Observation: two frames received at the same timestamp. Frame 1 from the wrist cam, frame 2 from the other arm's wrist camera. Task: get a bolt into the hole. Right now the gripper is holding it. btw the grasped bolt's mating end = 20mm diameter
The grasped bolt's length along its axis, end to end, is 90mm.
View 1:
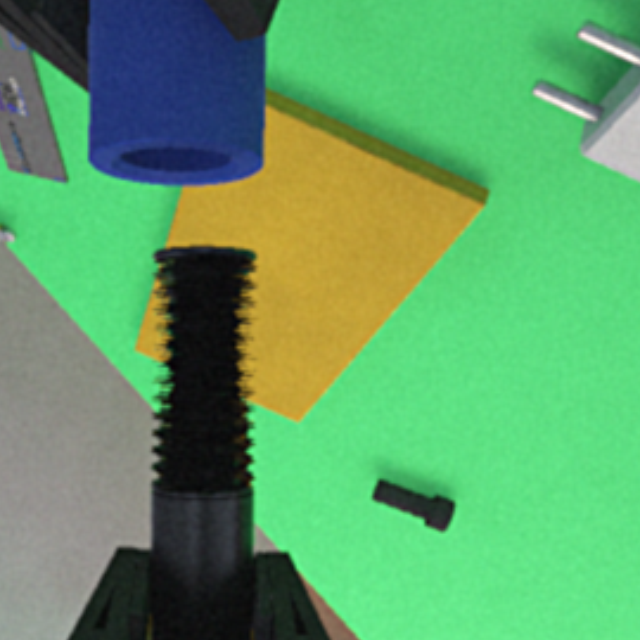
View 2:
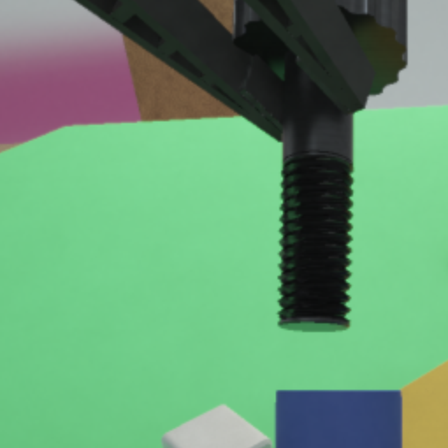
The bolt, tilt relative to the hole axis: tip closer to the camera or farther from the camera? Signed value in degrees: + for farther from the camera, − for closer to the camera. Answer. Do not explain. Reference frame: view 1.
-2

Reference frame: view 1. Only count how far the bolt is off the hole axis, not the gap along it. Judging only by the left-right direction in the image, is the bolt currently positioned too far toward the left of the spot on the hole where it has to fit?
No

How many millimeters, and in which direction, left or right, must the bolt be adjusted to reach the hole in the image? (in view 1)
6 mm, left

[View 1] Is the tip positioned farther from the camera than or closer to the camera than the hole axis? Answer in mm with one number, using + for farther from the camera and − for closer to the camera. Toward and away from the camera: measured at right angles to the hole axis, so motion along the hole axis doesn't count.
-4

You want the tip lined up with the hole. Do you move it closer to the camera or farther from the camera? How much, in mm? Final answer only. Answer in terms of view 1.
Farther, 4 mm
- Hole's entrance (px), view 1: x=176, y=166
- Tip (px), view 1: x=205, y=251
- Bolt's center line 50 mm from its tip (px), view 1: x=202, y=522
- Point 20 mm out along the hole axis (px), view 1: x=174, y=274
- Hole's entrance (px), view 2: x=338, y=390
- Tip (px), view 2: x=313, y=327
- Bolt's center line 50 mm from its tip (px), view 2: x=318, y=144
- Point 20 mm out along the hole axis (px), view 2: x=338, y=313
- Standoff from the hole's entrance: 16 mm
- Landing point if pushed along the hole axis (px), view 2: x=313, y=390
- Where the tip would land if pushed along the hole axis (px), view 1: x=206, y=161

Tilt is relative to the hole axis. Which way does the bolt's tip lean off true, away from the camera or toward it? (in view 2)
Toward
